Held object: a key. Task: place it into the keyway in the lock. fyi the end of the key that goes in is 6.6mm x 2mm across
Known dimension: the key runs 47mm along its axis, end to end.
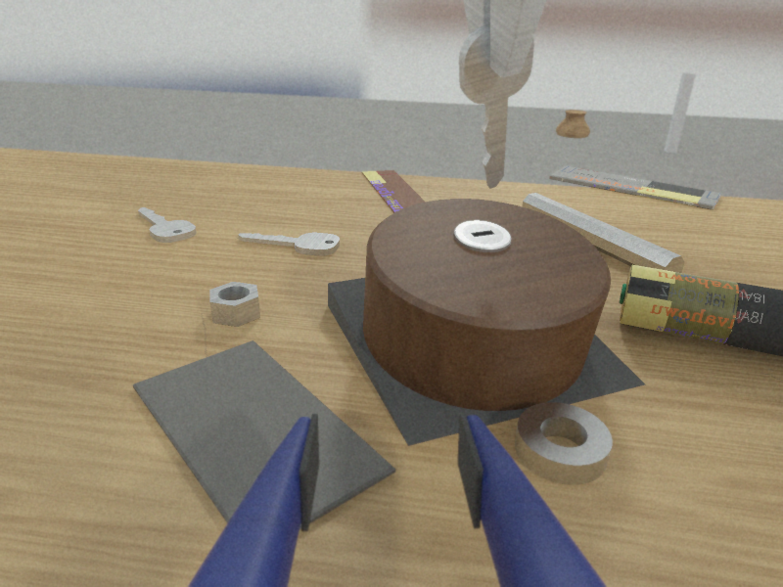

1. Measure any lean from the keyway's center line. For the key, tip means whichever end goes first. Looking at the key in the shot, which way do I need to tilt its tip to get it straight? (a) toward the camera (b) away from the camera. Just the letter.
a
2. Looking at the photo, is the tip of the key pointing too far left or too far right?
It's pointing too far right.
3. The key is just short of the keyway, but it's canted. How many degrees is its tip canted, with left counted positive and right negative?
-6°
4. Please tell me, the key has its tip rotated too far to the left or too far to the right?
Too far to the right.
